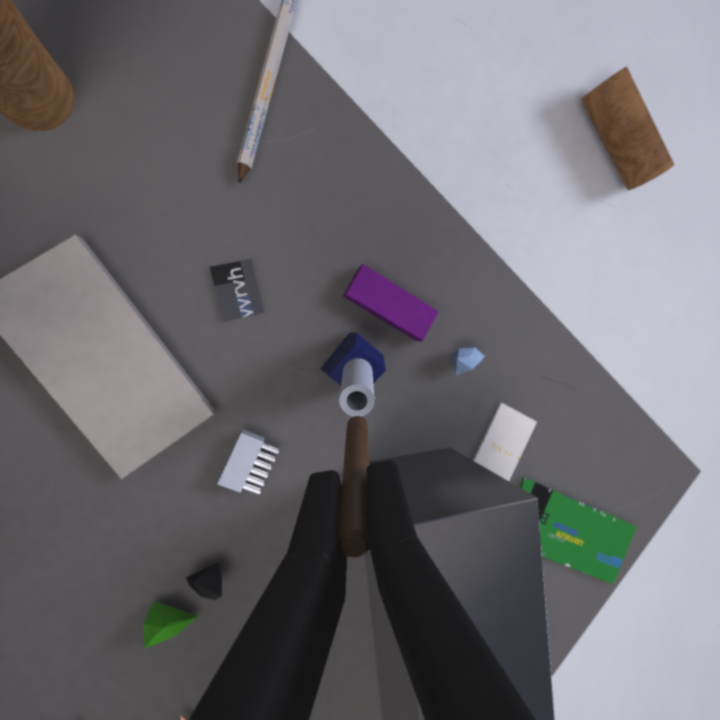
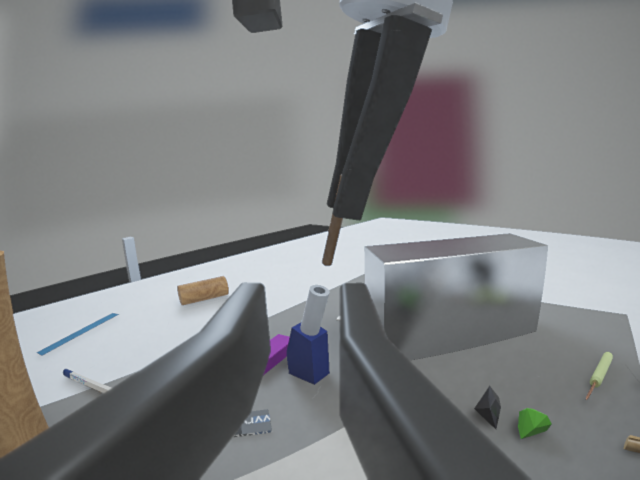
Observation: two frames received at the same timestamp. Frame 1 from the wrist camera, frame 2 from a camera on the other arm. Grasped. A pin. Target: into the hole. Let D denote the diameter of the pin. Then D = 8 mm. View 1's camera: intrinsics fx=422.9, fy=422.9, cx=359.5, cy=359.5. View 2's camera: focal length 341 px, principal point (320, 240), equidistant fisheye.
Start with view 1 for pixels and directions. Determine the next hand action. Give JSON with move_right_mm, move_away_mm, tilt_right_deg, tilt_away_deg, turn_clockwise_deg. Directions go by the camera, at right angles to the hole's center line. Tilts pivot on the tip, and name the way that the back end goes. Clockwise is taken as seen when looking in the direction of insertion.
{"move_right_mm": -0.4, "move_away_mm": -0.4, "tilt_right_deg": 0, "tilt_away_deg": 1, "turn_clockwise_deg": 0}
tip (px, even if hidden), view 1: (357, 424)
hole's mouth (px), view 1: (357, 400)
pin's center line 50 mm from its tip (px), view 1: (355, 504)
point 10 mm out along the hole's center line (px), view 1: (356, 410)
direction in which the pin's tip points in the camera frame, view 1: [0.01, -0.29, 0.96]
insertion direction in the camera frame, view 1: [0.00, -0.30, 0.95]
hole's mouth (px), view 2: (319, 290)
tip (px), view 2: (326, 264)
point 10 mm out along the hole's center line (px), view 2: (322, 278)
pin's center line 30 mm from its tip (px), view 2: (335, 226)
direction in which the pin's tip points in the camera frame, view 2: [-0.19, 0.89, 0.40]
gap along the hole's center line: 21.8 mm
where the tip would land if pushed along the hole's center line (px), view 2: (320, 290)
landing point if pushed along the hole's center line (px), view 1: (357, 401)
